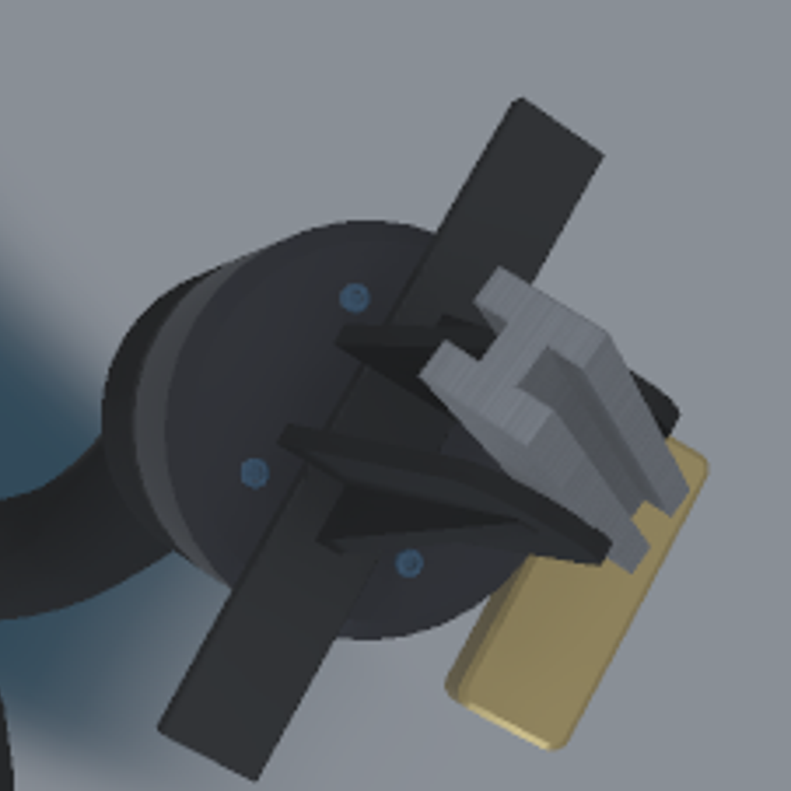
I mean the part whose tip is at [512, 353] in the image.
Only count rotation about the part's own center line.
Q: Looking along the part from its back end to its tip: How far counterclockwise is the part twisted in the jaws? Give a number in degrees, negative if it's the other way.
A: +8
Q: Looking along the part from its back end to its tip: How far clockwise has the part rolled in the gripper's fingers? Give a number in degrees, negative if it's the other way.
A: -8
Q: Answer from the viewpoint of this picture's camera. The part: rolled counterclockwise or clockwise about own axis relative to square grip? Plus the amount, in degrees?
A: 8° clockwise
